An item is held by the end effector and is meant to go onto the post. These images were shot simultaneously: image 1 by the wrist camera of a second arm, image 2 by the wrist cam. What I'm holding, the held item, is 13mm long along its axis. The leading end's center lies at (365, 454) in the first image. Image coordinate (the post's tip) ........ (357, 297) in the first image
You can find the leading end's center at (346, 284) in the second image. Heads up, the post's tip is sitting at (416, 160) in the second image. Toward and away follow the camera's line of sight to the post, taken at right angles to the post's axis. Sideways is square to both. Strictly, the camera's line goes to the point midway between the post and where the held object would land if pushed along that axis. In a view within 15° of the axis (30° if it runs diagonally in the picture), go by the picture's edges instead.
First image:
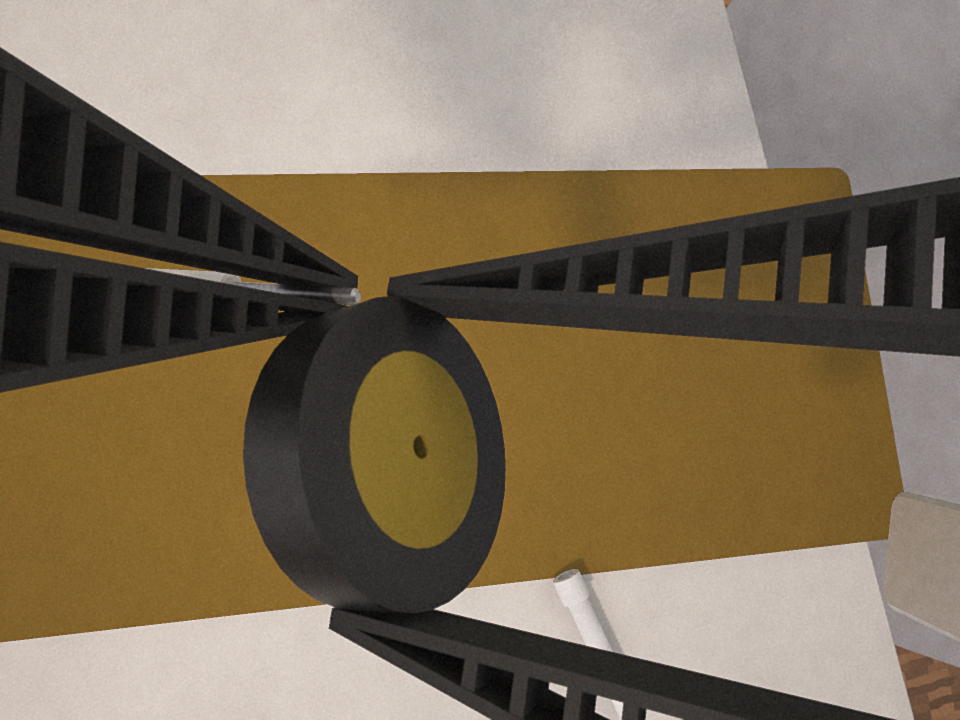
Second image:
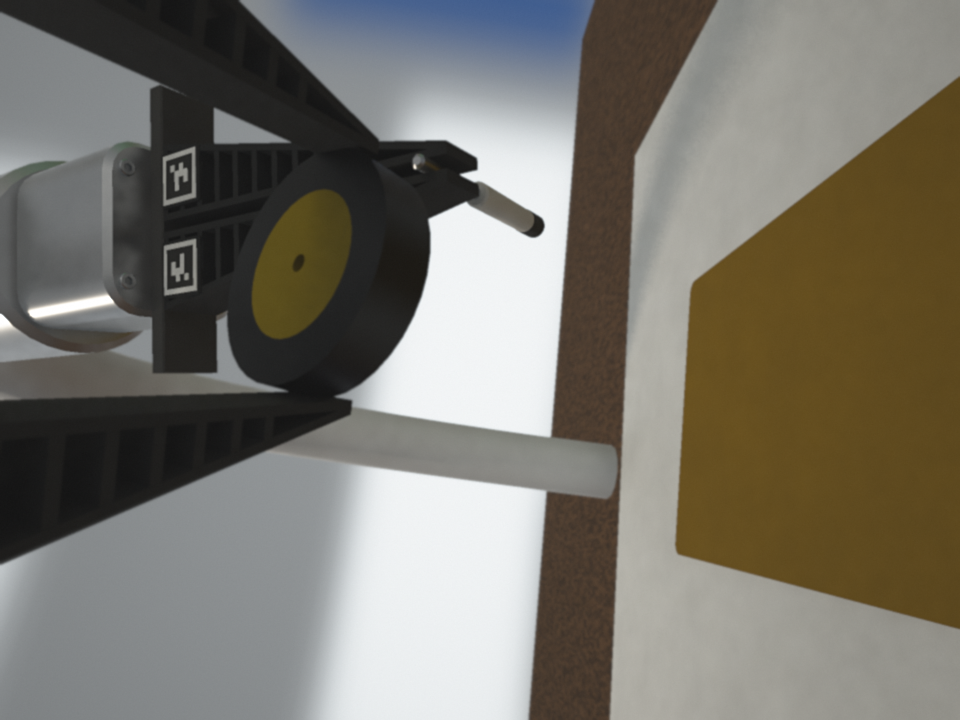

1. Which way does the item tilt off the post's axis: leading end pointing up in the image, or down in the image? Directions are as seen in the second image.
down
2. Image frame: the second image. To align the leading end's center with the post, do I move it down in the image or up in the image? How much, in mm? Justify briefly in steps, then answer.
Leading end at (346, 284), post at (416, 160)
Gap along the axis ≈ 11.6 mm
Pushed straight on, it lands at (377, 290)
Its miss has a component of 135.7 px down in the image
Scale that way ≈ 4.39 px/mm
Offset = 135.7 / 4.39 = 30.9 mm
Final answer: up, 30.9 mm
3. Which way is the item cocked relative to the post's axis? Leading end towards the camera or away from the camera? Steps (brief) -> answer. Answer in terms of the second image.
If it were straight, the item would be seen about 38° from end-on
It's seen about 56° from end-on
Its rear end leans 56 - 38 = 18° away from the camera, so its leading end points towards the camera
Final answer: towards
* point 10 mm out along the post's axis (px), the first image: (402, 299)
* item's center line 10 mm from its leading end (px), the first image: (408, 448)
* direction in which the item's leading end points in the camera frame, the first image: [-0.81, 0.18, 0.55]
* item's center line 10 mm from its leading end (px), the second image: (309, 267)
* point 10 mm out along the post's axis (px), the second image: (392, 146)
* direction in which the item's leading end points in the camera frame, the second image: [0.63, 0.27, 0.73]
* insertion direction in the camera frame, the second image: [0.44, 0.02, 0.90]
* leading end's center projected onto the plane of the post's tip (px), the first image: (309, 445)
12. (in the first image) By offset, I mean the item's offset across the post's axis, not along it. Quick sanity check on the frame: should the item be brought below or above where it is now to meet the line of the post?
Above
